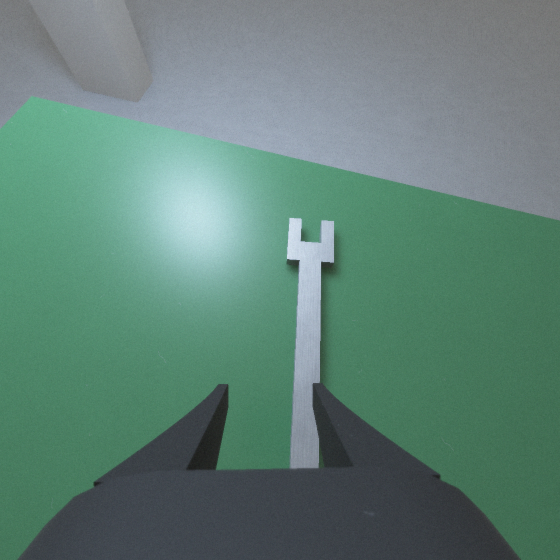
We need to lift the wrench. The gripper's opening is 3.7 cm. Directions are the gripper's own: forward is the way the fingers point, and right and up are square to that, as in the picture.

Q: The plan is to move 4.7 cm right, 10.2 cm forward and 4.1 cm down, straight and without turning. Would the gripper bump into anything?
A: No

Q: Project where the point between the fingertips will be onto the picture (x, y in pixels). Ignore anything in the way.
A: (327, 375)

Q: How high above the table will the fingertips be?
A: 2.6 cm

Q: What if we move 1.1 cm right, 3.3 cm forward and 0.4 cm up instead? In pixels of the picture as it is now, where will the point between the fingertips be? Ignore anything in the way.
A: (290, 354)

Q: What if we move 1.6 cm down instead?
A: (270, 427)

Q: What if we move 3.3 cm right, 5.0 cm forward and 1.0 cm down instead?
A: (323, 366)

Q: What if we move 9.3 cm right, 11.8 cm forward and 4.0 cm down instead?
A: (375, 365)
